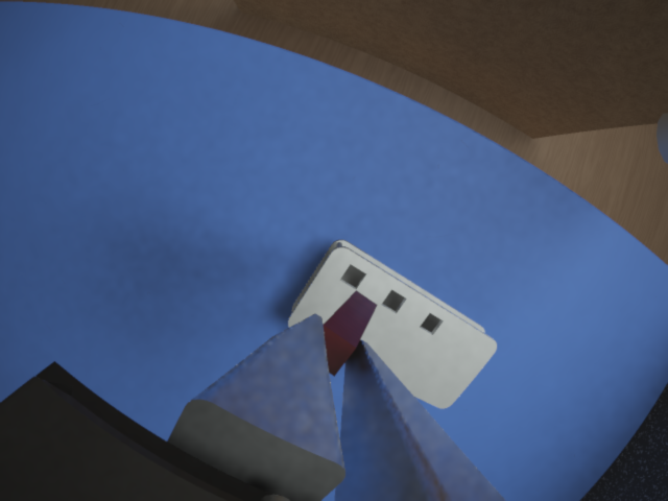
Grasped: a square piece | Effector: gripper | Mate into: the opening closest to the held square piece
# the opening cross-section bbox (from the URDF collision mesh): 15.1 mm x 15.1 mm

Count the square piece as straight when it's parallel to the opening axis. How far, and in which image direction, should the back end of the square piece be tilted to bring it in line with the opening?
11° to the right
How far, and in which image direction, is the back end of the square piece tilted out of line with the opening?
11° to the left
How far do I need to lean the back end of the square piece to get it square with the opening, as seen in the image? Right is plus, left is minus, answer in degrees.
11°
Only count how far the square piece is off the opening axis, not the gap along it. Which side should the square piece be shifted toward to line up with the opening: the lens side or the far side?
the far side
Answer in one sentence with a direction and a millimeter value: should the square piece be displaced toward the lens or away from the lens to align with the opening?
It should be displaced 2.3 mm away from the lens.
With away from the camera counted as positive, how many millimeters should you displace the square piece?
2.3 mm
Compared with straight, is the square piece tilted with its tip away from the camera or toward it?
It's tilted with its tip away from the camera.
